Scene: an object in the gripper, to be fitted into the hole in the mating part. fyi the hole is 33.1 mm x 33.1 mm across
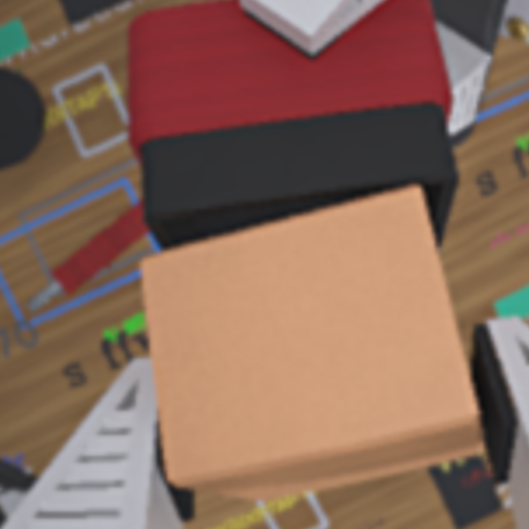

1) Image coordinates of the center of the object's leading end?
(308, 267)
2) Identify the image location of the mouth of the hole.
(308, 253)
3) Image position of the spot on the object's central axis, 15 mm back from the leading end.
(331, 385)
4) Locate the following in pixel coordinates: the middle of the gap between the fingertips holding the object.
(329, 374)
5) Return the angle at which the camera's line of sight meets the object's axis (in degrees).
69
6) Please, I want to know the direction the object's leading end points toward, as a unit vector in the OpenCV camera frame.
[-0.20, -0.88, 0.42]
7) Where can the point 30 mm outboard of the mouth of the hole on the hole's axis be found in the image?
(341, 479)
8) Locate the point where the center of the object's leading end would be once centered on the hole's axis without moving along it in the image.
(313, 285)
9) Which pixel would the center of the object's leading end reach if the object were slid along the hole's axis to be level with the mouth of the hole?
(303, 232)
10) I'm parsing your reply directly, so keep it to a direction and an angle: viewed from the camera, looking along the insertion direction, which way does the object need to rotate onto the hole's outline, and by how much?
clockwise 10°
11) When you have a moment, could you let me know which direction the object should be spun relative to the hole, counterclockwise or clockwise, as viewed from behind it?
Clockwise
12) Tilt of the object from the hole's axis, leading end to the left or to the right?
Left
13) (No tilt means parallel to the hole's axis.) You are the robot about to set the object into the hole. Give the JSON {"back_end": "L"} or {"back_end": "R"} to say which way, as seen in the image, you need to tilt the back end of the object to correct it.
{"back_end": "L"}
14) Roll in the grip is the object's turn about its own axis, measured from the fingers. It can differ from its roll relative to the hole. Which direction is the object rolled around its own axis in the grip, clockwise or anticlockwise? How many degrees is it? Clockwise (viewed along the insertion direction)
11° anticlockwise
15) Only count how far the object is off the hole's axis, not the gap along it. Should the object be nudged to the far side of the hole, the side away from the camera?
Yes
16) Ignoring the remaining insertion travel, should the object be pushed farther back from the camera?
Yes.
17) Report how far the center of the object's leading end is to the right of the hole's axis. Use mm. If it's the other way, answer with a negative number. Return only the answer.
-0.3
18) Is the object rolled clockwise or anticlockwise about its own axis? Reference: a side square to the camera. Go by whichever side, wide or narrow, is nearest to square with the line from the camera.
Anticlockwise
